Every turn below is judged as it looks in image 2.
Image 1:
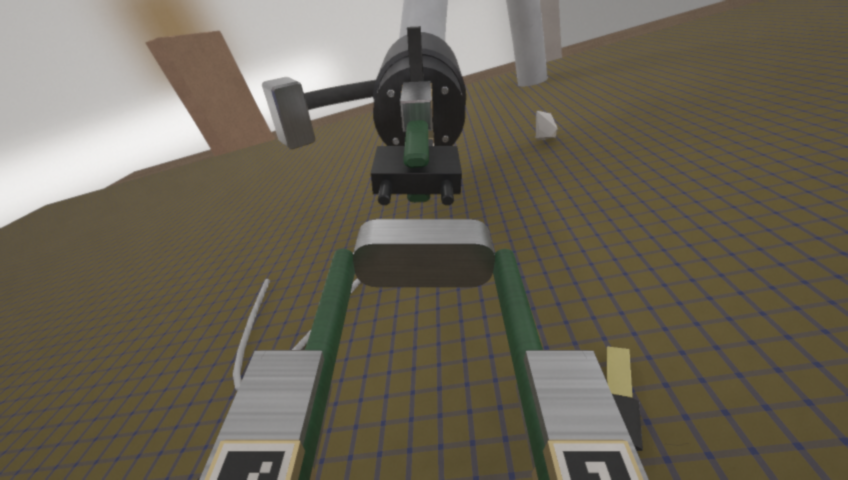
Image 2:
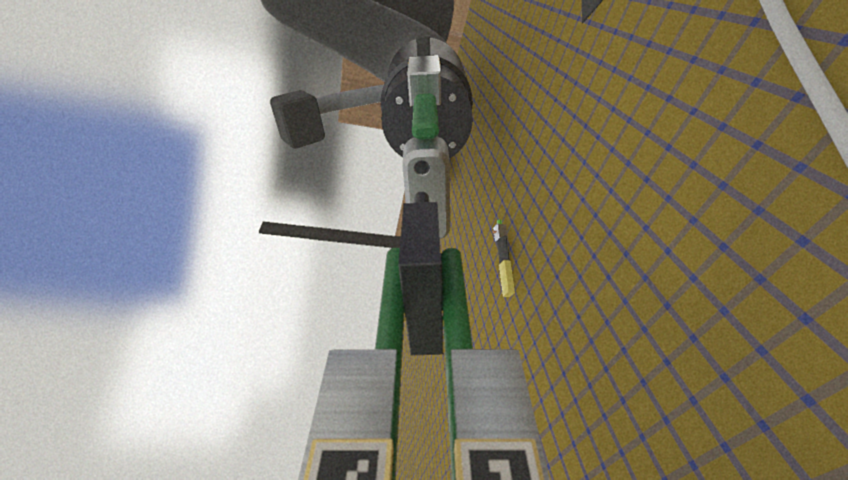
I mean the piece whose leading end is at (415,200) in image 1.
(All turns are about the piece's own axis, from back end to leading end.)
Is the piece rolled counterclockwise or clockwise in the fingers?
Counterclockwise
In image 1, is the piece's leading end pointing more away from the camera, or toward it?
Toward
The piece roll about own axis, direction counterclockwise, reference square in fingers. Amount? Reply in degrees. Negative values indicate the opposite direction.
3
